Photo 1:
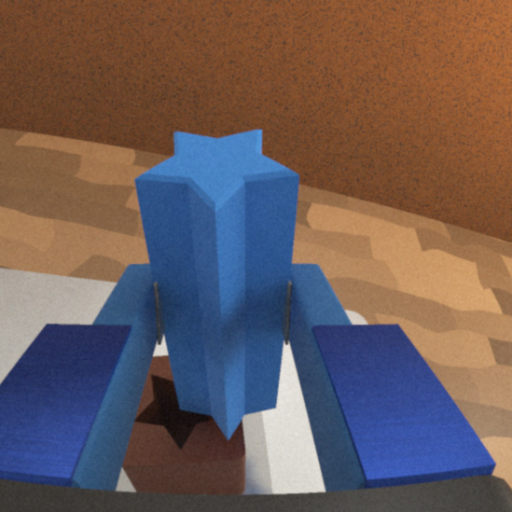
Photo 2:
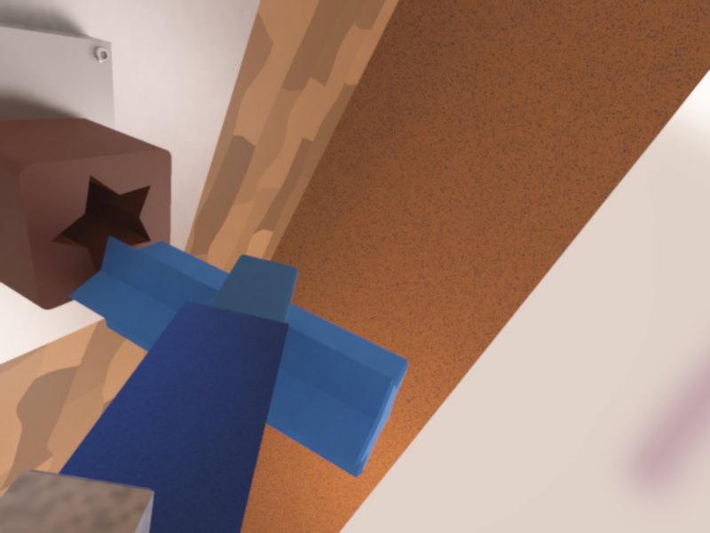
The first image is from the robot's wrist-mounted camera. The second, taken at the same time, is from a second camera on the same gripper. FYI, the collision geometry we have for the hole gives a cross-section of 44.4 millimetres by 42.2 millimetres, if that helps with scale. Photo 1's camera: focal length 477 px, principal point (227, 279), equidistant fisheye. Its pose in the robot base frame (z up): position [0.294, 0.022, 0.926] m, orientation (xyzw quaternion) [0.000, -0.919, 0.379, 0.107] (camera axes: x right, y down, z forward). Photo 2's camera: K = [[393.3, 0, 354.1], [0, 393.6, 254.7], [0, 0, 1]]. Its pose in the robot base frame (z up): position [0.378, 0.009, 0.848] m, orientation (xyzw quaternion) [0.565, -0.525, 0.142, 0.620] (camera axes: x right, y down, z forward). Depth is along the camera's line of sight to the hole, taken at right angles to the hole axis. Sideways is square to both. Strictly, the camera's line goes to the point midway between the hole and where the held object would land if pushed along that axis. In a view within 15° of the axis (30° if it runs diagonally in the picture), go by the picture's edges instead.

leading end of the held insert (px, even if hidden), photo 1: (228, 397)
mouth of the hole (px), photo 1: (179, 405)
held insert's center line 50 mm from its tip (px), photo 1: (224, 330)
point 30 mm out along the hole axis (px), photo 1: (171, 370)
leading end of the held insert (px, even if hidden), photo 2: (121, 277)
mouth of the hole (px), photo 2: (111, 224)
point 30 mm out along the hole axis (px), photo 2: (166, 251)
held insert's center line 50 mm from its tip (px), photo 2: (212, 326)
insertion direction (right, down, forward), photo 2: [-0.88, -0.37, 0.30]
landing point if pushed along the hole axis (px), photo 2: (113, 273)
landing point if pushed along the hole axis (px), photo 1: (228, 402)
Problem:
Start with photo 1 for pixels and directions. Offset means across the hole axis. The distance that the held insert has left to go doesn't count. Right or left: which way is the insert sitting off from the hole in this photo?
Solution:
right
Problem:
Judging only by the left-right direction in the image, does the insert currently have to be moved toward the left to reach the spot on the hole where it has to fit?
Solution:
Yes
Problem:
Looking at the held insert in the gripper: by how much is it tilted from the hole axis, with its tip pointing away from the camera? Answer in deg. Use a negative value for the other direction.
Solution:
0
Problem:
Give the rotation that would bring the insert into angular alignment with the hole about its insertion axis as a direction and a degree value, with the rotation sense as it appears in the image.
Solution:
anticlockwise 5 deg
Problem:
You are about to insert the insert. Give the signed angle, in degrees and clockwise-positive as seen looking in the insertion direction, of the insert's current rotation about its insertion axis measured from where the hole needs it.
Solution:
+5°
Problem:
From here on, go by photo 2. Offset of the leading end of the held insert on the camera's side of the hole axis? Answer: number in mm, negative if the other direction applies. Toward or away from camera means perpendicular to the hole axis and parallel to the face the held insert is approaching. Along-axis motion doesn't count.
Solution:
-15
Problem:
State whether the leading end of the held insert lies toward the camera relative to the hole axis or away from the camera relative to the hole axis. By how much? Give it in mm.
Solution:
away, 15 mm
